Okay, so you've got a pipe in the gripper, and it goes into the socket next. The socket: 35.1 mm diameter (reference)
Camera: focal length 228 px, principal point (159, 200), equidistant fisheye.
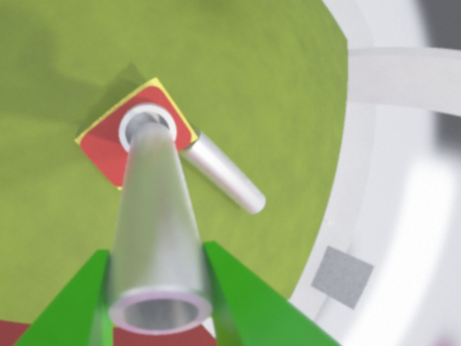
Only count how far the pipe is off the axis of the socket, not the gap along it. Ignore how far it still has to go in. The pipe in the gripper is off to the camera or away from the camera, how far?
Away from the camera, 7.3 mm.
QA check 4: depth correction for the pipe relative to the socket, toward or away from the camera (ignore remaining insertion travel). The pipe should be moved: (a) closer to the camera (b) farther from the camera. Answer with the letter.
a
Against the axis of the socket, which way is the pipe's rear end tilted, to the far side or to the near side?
far side
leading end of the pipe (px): (152, 142)
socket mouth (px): (147, 133)
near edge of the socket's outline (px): (145, 111)
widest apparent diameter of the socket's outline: 45 px
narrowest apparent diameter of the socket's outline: 43 px
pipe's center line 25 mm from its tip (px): (152, 155)
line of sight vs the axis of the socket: 15.5°
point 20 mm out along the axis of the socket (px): (148, 140)
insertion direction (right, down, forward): [-0.06, -0.54, 0.84]
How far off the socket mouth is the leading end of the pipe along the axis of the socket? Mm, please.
Unclear from this far: roughly 0 to 7 mm. A closer look would help.
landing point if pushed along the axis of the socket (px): (152, 141)
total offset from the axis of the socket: 7.9 mm
